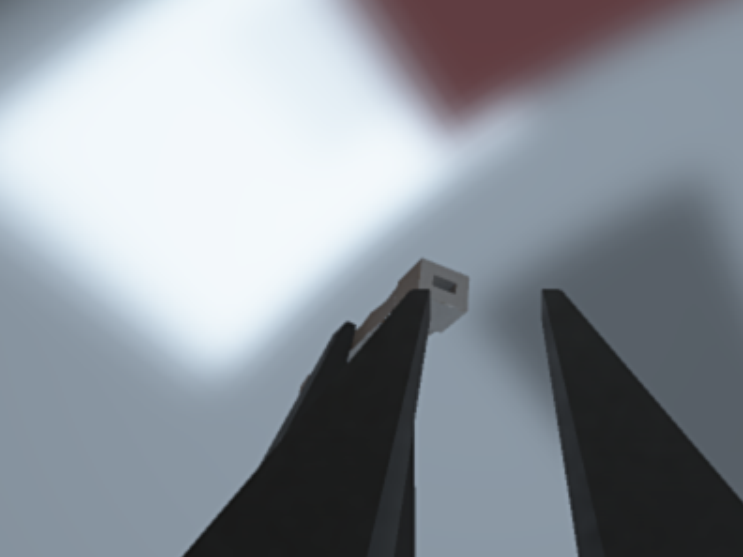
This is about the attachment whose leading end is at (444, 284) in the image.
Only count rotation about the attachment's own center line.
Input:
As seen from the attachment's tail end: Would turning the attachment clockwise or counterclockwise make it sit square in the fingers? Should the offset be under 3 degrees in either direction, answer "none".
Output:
Counterclockwise
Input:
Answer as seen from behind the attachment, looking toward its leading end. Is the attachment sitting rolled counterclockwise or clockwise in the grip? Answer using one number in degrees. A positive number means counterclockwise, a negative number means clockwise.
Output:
-5.0
